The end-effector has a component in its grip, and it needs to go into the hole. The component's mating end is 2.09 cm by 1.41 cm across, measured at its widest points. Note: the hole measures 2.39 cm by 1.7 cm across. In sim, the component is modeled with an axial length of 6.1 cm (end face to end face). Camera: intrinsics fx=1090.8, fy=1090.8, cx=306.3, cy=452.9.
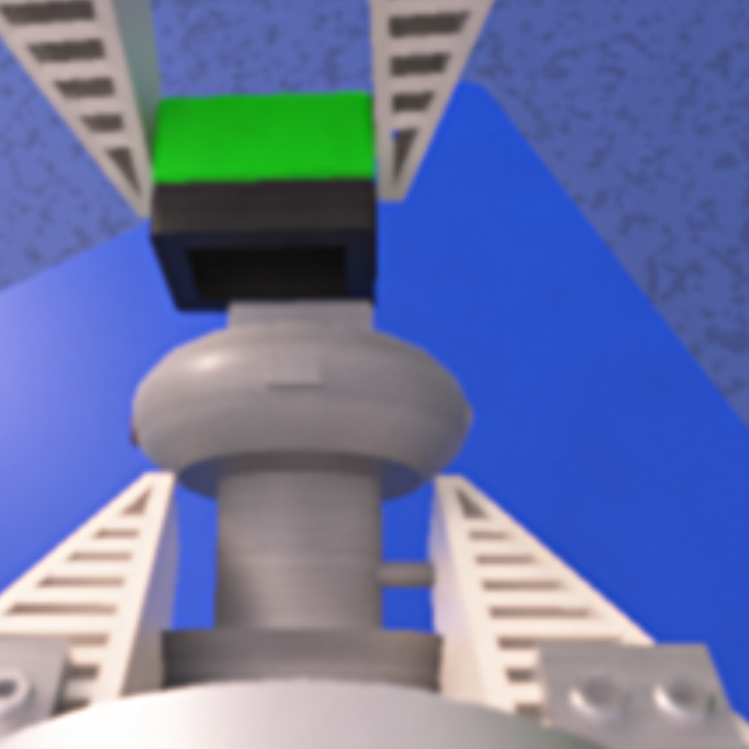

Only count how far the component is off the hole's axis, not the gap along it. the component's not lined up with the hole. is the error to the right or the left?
to the right
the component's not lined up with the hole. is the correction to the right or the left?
to the left
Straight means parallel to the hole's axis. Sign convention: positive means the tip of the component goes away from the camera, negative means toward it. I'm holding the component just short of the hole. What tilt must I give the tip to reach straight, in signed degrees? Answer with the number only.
1.9
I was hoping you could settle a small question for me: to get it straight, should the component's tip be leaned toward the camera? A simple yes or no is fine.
No
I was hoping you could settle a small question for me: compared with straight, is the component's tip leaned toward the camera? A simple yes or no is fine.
Yes
